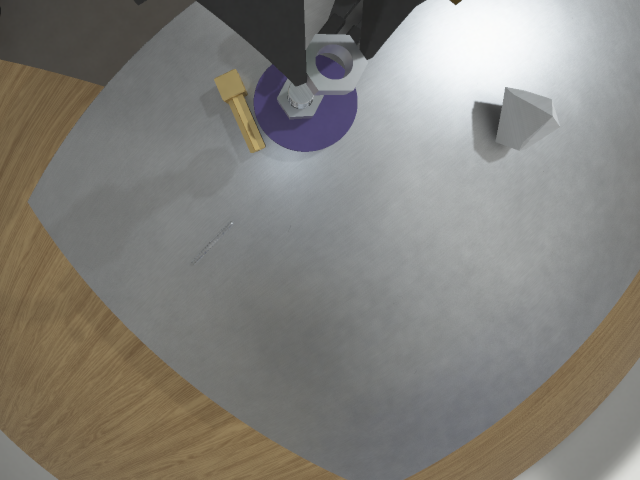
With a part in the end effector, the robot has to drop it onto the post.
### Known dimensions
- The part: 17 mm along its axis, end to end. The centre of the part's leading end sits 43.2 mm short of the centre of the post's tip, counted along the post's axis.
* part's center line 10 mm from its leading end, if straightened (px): [330, 64]
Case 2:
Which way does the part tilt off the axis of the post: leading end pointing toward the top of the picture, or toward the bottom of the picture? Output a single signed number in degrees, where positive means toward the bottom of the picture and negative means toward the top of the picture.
-2
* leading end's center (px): [328, 68]
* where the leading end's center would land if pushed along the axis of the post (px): [320, 85]
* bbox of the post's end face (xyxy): [288, 79, 314, 103]
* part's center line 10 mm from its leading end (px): [331, 64]
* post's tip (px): [301, 90]
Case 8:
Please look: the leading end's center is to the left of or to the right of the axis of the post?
right
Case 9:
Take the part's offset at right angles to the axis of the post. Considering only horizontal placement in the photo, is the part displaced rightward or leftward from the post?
It's displaced rightward.
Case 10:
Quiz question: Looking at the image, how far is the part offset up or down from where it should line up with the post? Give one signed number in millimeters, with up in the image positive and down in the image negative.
+4.7 mm
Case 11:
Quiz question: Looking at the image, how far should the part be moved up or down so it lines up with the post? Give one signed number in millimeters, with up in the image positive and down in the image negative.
-4.7 mm
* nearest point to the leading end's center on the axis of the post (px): [304, 75]
